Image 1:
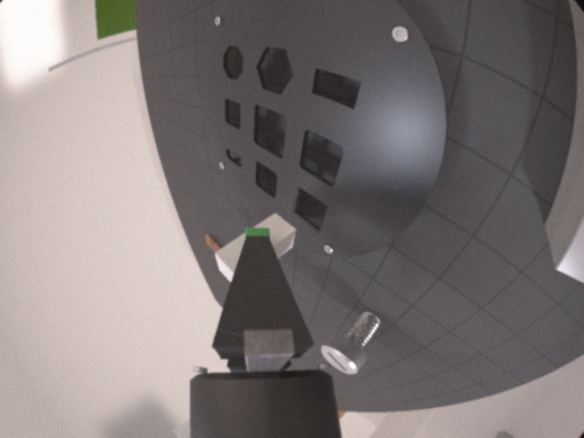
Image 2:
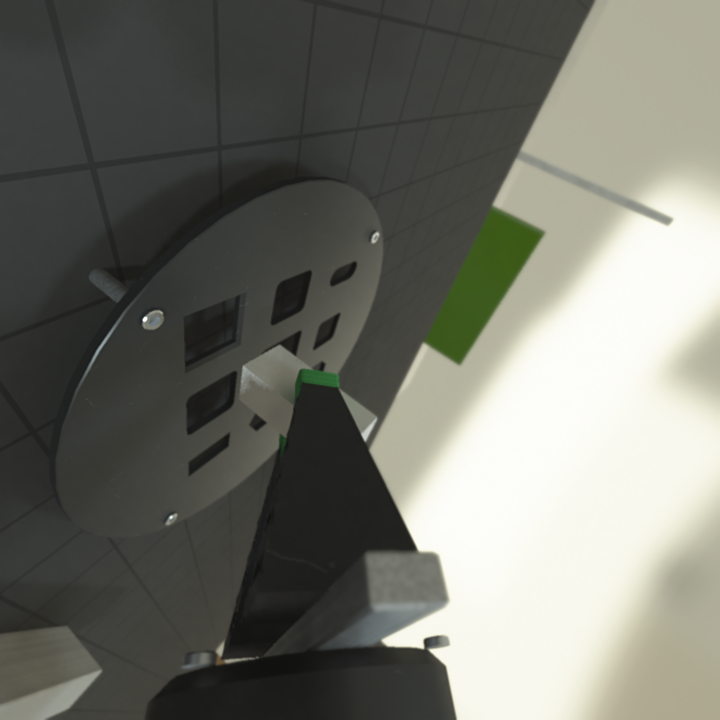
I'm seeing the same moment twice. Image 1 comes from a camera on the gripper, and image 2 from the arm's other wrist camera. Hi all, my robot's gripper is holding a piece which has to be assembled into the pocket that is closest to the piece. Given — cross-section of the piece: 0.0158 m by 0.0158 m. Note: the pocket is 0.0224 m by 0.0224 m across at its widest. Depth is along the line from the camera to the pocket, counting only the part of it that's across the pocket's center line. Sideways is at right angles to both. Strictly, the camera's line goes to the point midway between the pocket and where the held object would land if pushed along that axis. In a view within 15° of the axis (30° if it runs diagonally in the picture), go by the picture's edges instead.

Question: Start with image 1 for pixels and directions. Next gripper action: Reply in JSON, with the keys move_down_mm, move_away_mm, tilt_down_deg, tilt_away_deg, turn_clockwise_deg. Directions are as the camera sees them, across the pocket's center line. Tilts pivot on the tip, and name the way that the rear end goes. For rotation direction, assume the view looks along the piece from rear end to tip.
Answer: {"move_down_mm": -1.8, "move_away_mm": 1.0, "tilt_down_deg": -1, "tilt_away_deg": 0, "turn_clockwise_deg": 0}
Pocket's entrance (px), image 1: (307, 210)
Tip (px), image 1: (284, 230)
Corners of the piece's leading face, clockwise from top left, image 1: (275, 212), (296, 229), (292, 246), (274, 230)
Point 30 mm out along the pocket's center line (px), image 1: (272, 234)
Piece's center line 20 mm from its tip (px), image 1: (258, 249)
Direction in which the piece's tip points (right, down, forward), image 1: [0.69, -0.49, 0.54]
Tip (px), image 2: (258, 371)
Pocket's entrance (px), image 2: (216, 332)
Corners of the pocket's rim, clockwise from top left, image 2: (187, 318), (243, 296), (238, 343), (188, 369)
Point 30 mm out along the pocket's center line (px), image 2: (279, 380)
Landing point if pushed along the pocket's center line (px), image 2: (211, 334)
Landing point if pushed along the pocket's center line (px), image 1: (310, 211)
